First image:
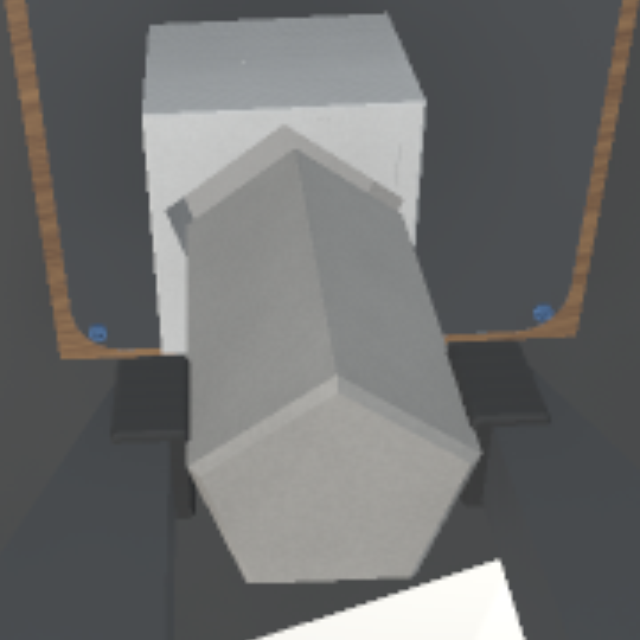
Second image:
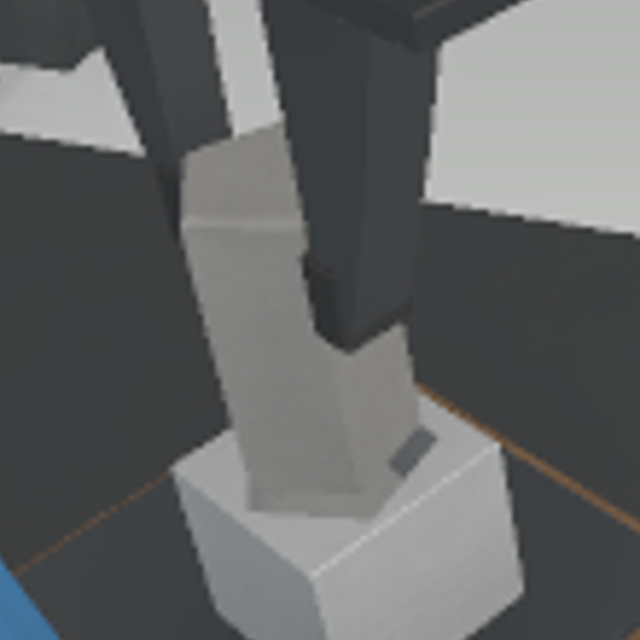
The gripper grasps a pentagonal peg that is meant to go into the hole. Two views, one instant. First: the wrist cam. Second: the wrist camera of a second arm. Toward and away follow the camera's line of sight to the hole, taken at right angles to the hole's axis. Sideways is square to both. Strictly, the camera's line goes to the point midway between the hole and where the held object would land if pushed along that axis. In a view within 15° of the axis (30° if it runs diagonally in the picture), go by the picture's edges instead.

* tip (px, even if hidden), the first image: x=294, y=246
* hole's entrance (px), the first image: x=284, y=238
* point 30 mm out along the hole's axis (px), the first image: x=299, y=346
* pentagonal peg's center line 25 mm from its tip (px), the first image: x=308, y=335
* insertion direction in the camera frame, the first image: [-0.02, -0.59, 0.81]
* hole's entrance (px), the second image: x=332, y=454
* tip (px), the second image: x=327, y=442
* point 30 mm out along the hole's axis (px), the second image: x=302, y=325
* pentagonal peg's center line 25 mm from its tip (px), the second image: x=301, y=335
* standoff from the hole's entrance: 0.20 cm
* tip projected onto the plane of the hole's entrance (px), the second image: x=329, y=450
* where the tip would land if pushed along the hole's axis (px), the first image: x=293, y=240

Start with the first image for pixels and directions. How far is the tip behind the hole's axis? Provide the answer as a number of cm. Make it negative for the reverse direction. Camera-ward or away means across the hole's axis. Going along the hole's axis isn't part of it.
0.06
